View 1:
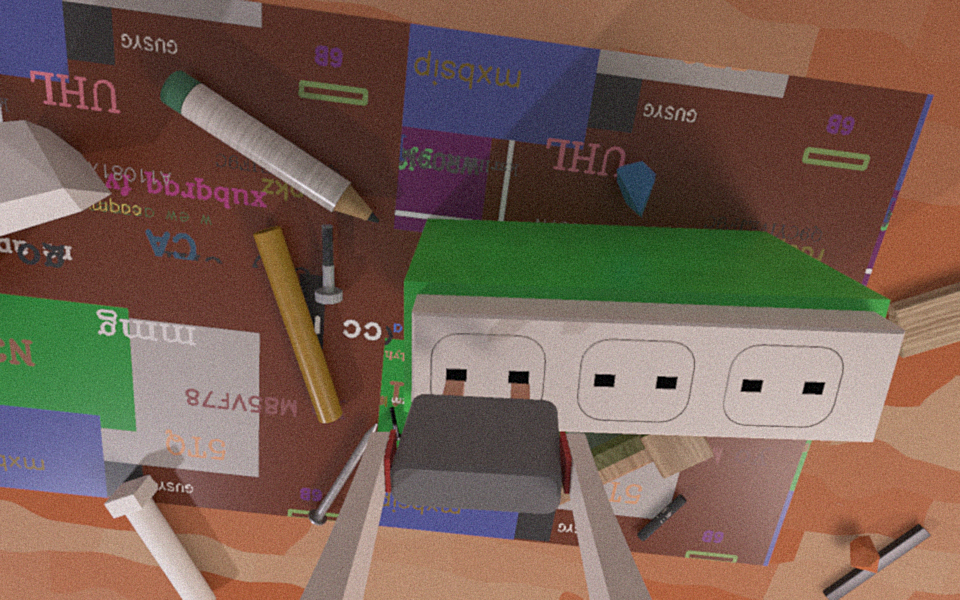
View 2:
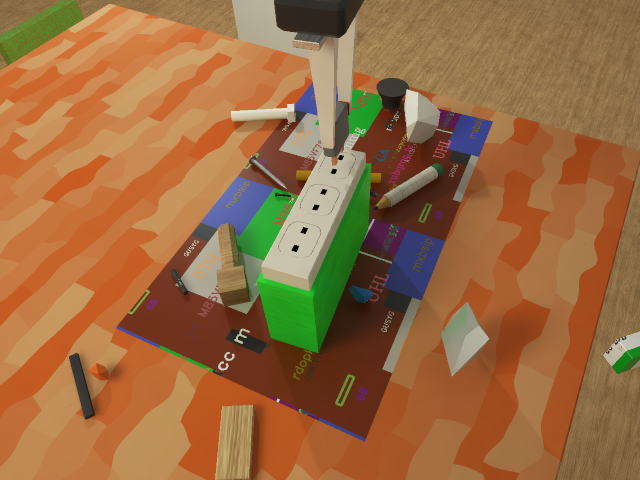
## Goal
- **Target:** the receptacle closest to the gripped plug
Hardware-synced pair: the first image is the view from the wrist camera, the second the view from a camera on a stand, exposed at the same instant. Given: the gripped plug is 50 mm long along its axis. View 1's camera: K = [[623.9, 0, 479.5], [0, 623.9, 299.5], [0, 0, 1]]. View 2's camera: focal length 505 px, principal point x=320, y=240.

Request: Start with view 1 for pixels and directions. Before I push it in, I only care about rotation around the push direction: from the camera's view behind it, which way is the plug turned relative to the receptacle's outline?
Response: Counterclockwise

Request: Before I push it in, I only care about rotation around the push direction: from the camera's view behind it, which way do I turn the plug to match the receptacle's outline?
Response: Clockwise

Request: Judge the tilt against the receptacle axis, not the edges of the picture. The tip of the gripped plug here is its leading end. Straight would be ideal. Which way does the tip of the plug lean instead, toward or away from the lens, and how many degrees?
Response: Toward the lens, 5°

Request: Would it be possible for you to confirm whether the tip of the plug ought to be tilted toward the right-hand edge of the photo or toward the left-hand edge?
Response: It ought to be tilted toward the left-hand edge.

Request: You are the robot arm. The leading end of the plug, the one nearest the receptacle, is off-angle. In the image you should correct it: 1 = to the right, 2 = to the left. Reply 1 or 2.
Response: 2

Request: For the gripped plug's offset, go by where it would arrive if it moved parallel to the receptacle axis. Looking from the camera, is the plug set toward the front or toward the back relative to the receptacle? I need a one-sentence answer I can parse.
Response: It is set toward the front.

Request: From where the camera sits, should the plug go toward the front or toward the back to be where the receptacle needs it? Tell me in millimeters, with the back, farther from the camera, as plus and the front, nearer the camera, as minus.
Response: +1.1 mm
